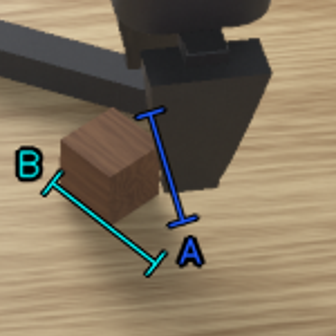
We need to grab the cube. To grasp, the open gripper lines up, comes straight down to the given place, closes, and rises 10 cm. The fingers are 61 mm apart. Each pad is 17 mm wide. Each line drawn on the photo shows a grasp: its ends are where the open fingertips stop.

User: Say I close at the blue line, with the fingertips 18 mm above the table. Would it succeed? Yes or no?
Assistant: No
